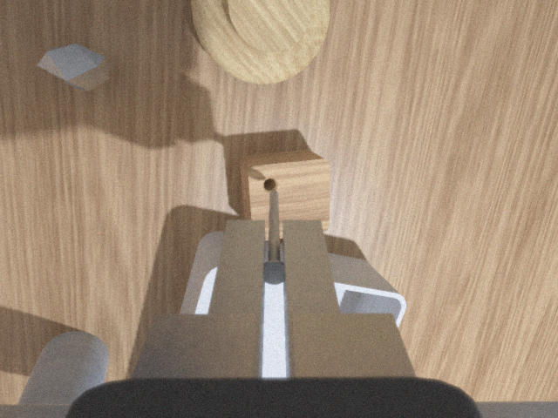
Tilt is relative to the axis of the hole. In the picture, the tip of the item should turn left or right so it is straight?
left

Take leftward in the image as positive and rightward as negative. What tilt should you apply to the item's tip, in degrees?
13°

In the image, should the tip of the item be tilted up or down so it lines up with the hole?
down

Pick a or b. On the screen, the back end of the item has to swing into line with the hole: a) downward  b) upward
b

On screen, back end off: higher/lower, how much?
Lower, 8°
